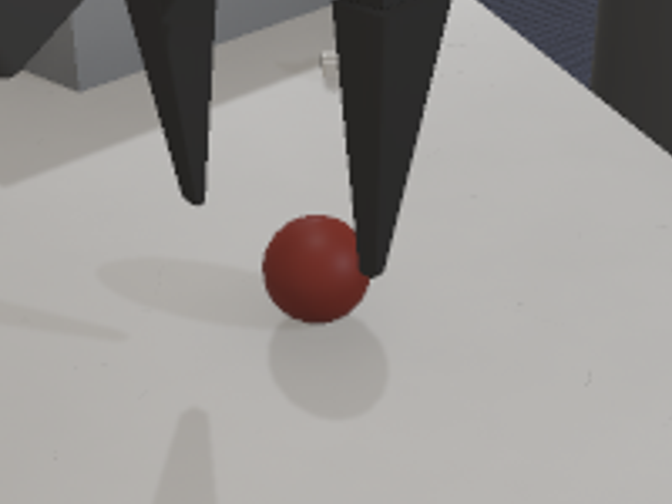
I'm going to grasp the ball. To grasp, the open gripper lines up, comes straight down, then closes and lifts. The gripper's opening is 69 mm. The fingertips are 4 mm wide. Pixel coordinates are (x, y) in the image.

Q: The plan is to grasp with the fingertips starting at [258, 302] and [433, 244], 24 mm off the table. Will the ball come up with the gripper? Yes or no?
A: No
